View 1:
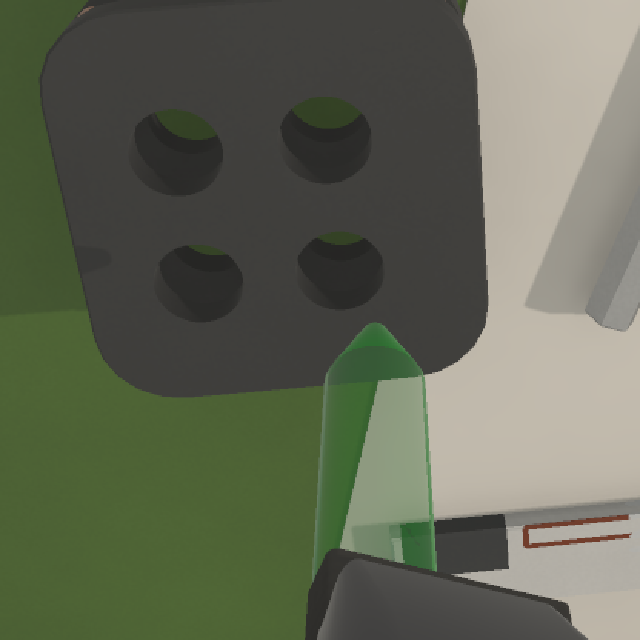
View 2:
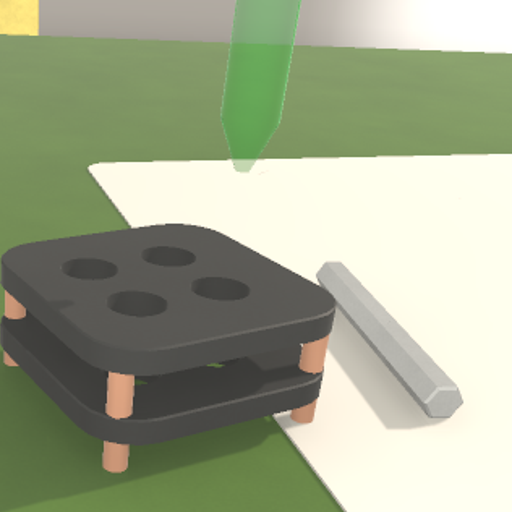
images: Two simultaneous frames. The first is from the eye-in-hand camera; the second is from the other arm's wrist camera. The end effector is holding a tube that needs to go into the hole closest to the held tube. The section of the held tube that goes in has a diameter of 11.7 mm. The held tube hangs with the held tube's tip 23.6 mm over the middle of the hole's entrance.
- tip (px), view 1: [374, 332]
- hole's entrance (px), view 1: [340, 271]
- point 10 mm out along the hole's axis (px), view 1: [339, 306]
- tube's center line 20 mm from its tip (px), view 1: [374, 442]
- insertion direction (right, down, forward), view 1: [-0.06, -0.43, 0.90]
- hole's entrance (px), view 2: [220, 288]
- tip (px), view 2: [242, 170]
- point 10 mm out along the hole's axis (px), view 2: [225, 243]
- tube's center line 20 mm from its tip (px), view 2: [257, 69]
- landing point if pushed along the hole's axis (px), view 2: [228, 278]
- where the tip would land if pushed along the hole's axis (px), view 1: [371, 244]
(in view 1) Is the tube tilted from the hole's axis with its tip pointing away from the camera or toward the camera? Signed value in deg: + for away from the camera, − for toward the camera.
-4
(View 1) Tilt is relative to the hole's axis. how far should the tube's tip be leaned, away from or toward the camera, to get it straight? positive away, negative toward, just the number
+4°
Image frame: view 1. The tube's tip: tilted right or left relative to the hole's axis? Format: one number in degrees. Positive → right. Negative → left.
1
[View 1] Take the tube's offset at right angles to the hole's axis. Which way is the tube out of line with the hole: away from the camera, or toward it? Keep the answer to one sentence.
It is out of line toward the camera.
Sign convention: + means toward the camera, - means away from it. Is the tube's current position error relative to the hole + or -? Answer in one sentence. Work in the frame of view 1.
The error is +.
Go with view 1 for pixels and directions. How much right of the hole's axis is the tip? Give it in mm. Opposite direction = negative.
4.5
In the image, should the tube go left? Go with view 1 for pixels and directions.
Yes
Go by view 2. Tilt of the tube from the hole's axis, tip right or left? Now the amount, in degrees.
1° left
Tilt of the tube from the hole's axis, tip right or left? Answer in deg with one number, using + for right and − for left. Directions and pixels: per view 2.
-1
